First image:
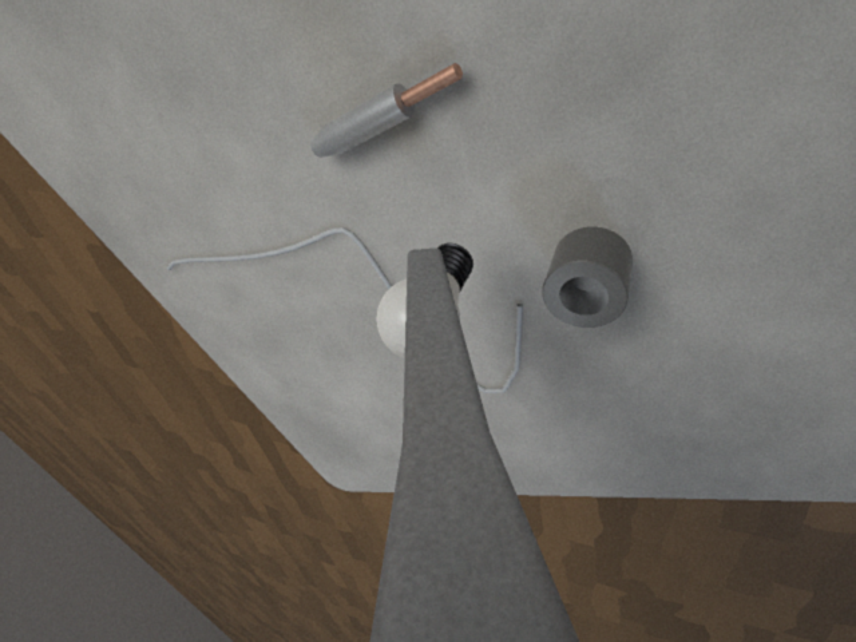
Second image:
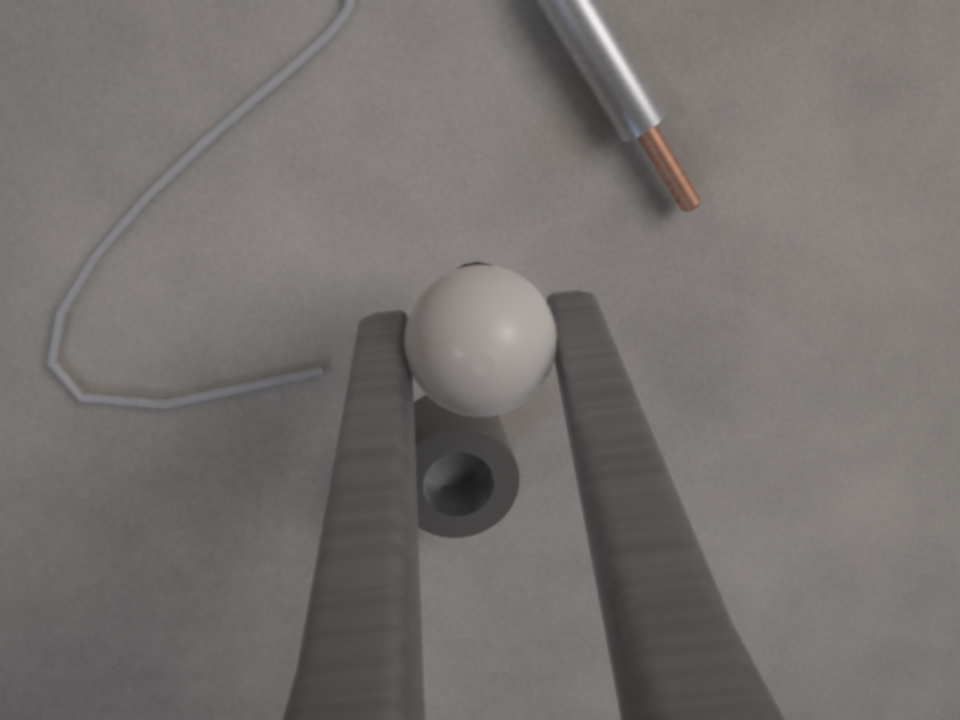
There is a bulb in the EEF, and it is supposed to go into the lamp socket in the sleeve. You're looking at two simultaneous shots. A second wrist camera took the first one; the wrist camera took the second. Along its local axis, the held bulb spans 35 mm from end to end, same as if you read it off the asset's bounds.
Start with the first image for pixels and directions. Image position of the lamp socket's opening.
(583, 296)
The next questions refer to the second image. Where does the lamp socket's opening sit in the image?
(458, 484)
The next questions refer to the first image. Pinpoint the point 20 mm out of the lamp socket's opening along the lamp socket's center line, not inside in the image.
(572, 343)
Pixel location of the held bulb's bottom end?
(454, 259)
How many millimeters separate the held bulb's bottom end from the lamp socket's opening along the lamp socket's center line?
4.2 mm
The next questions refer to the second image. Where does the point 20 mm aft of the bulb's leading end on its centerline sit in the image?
(479, 330)
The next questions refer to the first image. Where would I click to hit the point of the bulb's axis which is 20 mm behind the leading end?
(426, 305)
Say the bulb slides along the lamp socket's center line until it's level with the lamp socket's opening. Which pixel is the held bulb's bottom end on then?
(459, 251)
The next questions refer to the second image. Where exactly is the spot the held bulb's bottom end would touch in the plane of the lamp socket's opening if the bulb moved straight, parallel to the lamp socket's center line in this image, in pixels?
(472, 290)
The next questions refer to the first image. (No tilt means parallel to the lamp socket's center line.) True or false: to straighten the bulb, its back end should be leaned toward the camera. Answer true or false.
true
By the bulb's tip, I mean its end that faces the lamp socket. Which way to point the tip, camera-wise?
Away from the camera.
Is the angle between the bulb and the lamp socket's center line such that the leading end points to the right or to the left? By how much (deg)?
1° right
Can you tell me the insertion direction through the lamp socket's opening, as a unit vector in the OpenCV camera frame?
[0.37, -0.62, 0.70]
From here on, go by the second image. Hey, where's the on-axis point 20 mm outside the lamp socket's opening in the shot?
(471, 543)
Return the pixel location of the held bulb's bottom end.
(475, 296)
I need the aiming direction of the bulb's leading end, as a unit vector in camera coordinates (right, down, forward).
[-0.03, -0.31, 0.95]
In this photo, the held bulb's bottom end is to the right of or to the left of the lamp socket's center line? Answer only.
Right
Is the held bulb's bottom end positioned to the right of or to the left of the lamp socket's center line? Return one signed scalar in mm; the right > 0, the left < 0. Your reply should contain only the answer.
+11.9
